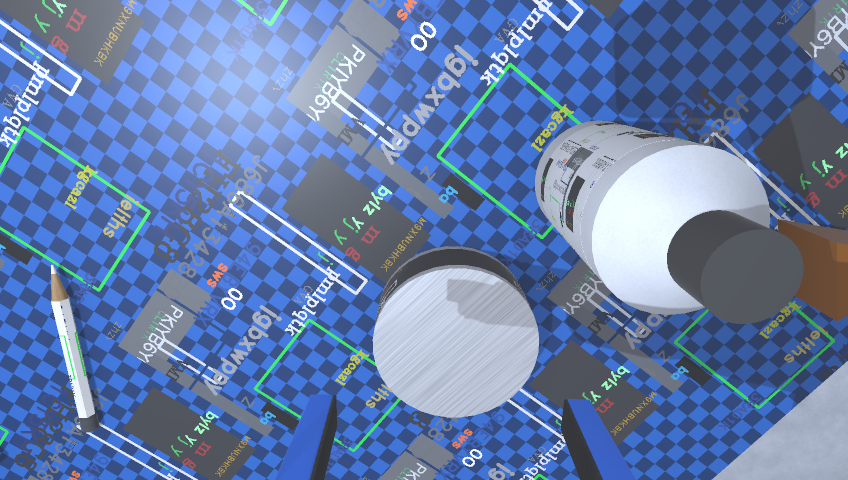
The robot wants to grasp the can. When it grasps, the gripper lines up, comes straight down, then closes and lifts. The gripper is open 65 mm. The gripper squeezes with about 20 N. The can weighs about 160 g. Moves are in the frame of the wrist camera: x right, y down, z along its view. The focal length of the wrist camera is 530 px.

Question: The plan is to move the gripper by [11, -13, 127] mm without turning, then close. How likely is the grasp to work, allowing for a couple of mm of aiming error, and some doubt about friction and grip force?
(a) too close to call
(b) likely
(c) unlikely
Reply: c

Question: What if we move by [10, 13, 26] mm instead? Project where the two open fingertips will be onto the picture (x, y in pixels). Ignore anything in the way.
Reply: [378, 425] and [571, 428]

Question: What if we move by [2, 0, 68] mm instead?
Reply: [368, 357] and [524, 359]

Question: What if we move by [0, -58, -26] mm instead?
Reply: [319, 202] and [590, 208]

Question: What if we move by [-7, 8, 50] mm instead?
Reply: [339, 389] and [509, 392]

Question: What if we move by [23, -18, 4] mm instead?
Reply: [418, 344] and [638, 348]

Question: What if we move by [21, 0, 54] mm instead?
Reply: [414, 365] and [581, 368]

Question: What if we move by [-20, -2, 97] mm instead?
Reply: [327, 339] and [465, 342]

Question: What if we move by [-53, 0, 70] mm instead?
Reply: [239, 356] and [393, 359]
